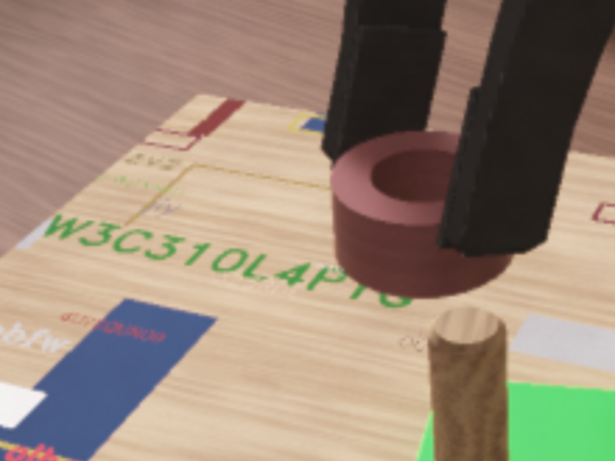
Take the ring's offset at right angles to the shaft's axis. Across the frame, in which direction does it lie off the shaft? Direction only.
left
